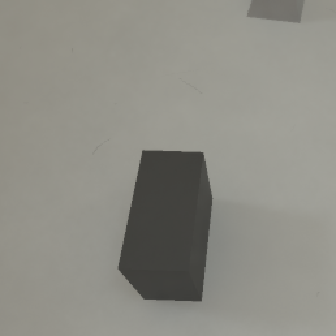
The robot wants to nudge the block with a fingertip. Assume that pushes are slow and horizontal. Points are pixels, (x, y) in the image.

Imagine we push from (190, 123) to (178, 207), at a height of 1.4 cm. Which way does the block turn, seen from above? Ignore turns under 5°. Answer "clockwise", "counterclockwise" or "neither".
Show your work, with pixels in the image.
In the image, it goes mostly down.
The center of mass is at (172, 227). Projected to the push's height, it's at (175, 233).
The push's line passes through the center of mass.
Pushing down, through the center of mass, slides it with almost no turn.
Answer: neither
